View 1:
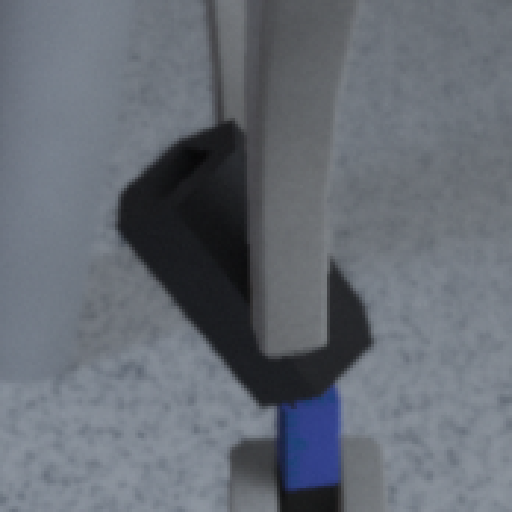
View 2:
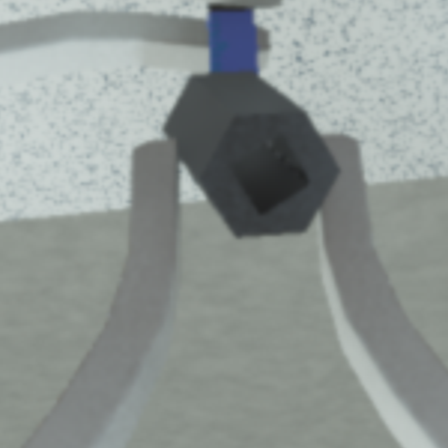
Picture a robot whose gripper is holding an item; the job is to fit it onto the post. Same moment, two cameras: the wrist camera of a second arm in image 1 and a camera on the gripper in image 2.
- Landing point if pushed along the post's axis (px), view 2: (221, 95)
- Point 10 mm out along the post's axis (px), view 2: (237, 147)
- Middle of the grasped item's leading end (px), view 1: (314, 358)

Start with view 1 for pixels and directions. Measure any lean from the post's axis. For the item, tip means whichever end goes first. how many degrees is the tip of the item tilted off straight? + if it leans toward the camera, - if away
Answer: +6°
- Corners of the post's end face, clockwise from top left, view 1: (272, 371), (329, 363), (342, 401), (284, 410)

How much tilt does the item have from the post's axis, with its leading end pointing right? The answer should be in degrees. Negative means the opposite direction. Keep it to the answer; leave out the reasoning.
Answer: +32
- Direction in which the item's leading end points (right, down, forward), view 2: [-0.21, -0.26, 0.94]
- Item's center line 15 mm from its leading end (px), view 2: (249, 153)

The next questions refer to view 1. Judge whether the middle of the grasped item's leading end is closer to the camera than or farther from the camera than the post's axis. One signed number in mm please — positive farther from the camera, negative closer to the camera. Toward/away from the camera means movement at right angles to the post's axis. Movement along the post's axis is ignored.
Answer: -1.7
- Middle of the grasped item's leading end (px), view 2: (222, 125)
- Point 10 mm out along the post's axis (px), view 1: (306, 313)
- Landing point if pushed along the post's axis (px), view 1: (314, 396)
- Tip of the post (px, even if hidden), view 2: (235, 92)
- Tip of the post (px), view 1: (307, 386)

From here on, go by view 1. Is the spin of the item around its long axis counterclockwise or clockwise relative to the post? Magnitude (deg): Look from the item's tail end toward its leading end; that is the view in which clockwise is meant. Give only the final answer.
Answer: 25° counterclockwise
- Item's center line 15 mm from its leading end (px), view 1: (233, 251)

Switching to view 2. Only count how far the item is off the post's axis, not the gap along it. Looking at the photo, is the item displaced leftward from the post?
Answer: Yes

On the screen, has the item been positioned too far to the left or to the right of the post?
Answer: It has been positioned too far to the left.
